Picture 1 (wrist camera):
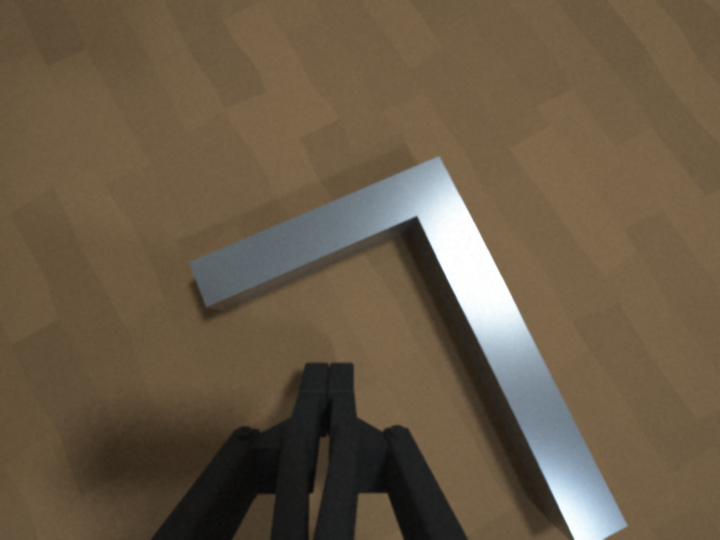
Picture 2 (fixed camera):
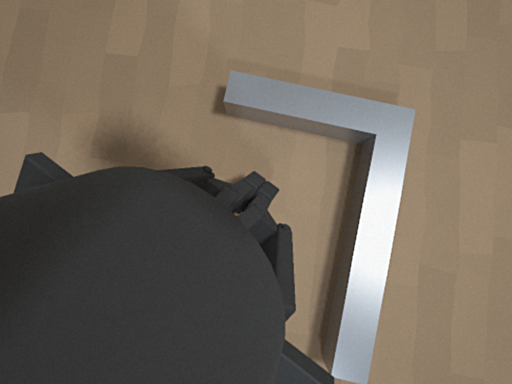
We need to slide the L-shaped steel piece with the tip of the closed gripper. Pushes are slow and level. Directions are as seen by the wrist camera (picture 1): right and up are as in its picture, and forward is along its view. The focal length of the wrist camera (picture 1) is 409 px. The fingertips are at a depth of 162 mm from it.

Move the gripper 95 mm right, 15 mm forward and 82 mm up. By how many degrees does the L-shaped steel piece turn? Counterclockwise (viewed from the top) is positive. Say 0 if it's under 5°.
0
